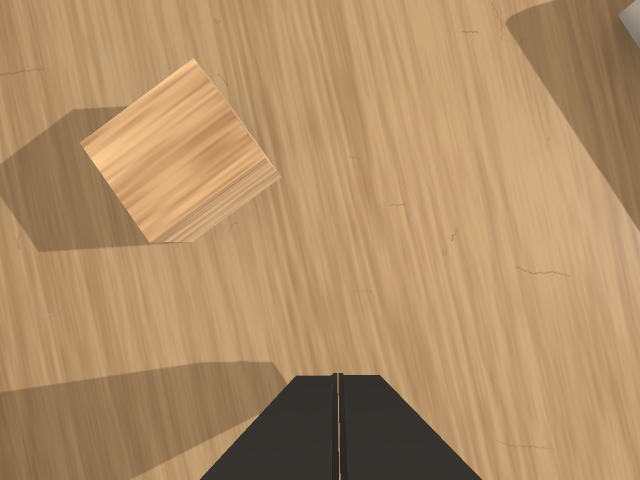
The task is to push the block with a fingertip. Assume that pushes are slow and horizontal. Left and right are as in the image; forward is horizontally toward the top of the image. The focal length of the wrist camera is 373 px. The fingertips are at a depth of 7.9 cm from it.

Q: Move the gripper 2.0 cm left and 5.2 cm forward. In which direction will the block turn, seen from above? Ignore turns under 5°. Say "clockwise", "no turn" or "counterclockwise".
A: counterclockwise
